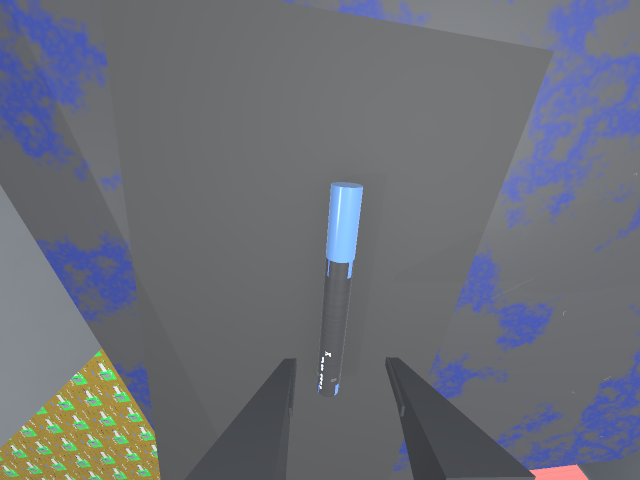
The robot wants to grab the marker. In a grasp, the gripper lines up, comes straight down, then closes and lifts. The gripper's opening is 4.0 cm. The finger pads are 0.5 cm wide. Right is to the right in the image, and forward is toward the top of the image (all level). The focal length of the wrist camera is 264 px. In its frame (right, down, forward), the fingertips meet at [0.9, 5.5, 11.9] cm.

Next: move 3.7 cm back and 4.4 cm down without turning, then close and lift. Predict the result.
It's held firmly, and lifts cleanly.
